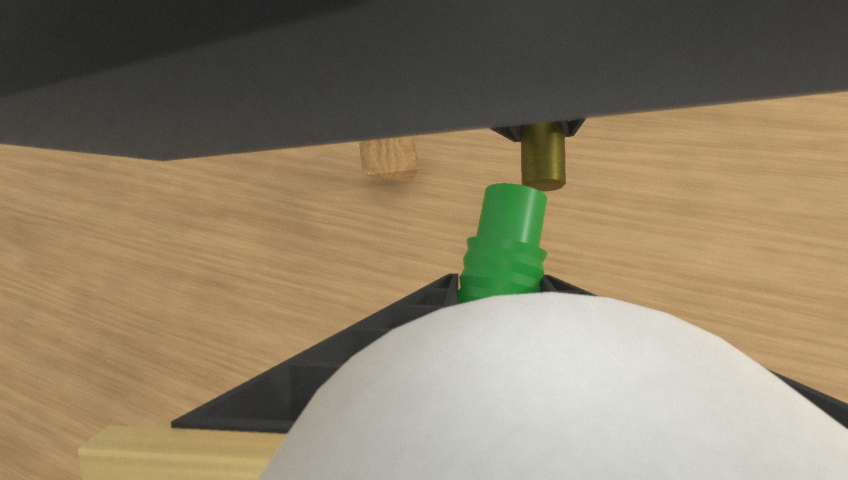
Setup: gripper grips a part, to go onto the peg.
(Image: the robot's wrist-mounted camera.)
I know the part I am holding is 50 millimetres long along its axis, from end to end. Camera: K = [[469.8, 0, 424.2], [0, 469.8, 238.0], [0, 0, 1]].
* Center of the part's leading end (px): (516, 194)
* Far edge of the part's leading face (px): (516, 203)
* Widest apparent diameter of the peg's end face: 38 px
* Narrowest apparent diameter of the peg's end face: 8 px
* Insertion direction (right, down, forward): [0.02, -0.99, 0.12]
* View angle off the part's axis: 72.0°
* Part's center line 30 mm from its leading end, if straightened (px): (516, 277)
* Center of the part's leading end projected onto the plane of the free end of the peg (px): (515, 170)
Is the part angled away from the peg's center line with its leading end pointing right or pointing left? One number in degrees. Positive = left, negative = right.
-9.9
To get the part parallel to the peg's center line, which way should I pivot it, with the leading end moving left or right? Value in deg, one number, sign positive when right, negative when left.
-9.9
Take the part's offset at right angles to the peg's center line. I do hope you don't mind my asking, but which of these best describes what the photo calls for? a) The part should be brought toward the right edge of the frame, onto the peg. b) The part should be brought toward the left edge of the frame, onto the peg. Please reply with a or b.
a
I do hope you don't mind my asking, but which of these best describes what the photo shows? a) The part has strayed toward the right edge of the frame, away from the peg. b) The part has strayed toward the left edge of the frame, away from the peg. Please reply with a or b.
b
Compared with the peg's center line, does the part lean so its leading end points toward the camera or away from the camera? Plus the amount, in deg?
Away, 6.2°
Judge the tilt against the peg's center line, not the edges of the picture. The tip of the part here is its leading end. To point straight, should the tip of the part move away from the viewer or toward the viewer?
toward
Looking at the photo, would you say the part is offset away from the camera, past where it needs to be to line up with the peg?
No
